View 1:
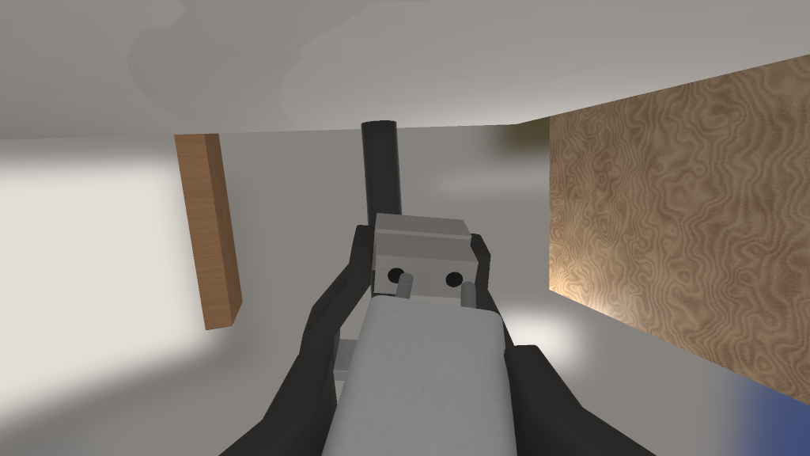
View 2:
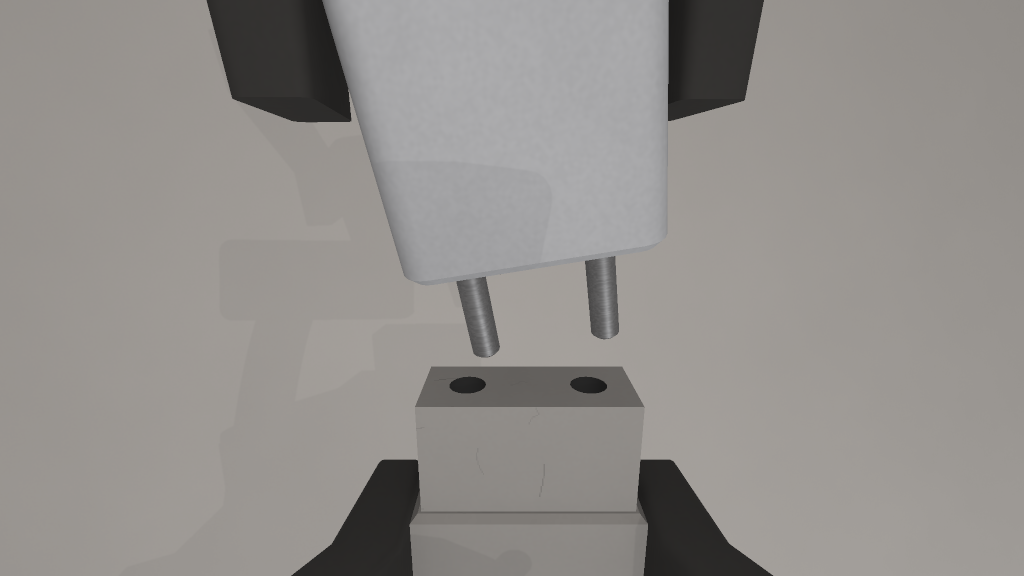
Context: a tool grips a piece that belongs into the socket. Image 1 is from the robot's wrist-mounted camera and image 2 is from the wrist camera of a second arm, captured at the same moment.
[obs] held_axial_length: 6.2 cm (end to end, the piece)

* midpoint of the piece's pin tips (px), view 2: (545, 342)

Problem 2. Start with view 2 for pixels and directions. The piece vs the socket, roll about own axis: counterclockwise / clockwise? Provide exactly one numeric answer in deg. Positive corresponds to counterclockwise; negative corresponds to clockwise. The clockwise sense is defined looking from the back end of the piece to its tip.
1
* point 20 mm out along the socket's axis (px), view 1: (431, 313)
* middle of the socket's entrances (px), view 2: (528, 384)
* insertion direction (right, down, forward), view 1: [-0.03, -0.36, 0.93]
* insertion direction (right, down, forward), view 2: [0.00, 0.97, 0.26]

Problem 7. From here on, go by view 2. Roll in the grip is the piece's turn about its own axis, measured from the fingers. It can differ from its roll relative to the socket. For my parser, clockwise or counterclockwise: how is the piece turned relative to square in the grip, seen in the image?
clockwise

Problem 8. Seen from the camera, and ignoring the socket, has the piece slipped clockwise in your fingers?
Yes
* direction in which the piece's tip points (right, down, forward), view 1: [0.14, -0.54, 0.83]
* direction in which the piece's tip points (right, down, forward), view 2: [0.15, 0.87, 0.46]
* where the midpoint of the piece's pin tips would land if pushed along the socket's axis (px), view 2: (545, 378)
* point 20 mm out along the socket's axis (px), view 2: (529, 259)
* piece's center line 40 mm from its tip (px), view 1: (424, 405)
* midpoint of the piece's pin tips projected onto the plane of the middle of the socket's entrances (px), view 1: (435, 271)

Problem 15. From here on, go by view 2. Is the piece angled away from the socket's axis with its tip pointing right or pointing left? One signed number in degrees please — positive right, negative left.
8

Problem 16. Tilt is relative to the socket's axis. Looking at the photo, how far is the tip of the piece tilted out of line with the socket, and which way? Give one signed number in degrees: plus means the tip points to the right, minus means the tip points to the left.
8°
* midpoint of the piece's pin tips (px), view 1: (437, 281)
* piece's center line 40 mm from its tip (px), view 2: (505, 65)
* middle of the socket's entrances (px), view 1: (425, 277)

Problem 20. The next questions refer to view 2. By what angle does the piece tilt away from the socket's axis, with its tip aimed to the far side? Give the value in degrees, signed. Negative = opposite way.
14

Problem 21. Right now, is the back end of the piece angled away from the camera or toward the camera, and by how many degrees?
Toward the camera, 14 degrees

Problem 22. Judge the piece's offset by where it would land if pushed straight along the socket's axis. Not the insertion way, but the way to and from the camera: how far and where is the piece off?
2.6 mm too far from the camera

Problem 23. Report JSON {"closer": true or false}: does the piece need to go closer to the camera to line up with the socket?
{"closer": true}
